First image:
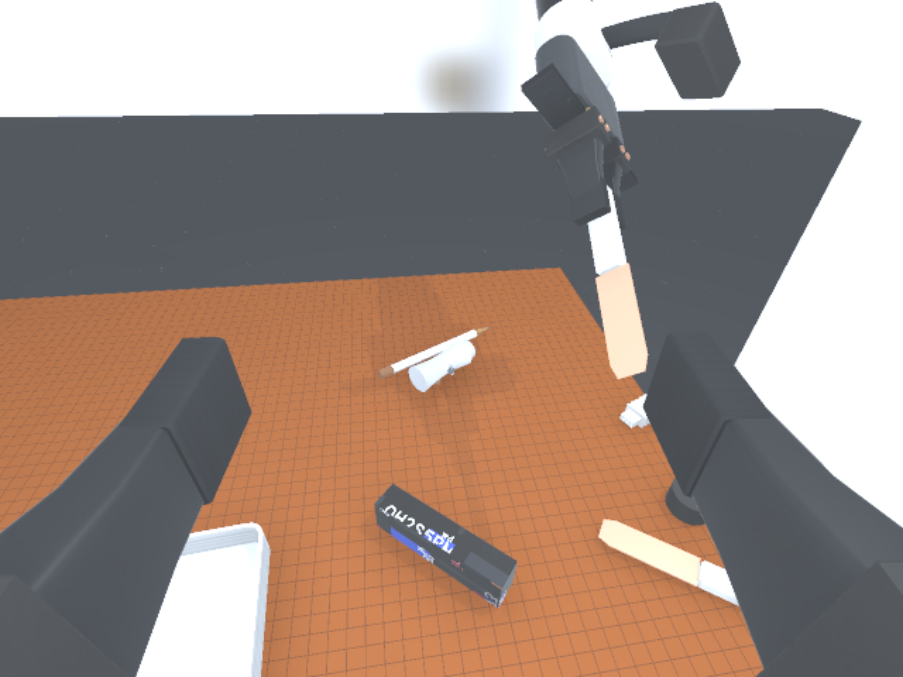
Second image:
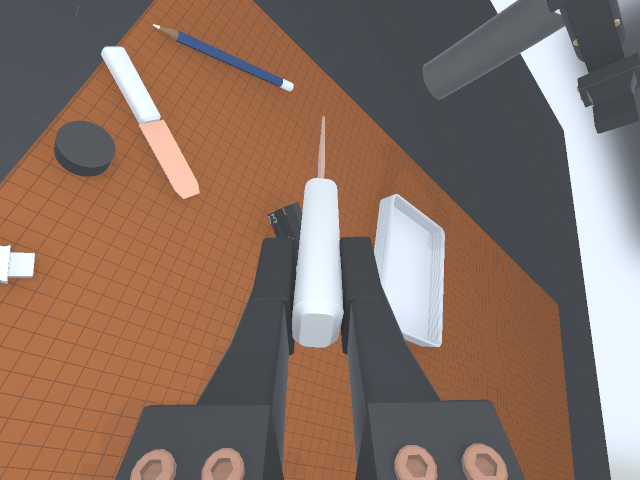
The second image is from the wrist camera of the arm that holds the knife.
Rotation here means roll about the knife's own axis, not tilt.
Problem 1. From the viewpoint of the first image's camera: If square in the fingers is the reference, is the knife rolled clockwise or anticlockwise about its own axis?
Anticlockwise
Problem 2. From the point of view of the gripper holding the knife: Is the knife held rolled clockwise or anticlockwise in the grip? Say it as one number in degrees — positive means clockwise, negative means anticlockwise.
+6
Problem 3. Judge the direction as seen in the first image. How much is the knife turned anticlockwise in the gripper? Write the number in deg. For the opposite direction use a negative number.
+6
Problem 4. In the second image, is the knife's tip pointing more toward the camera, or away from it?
Away
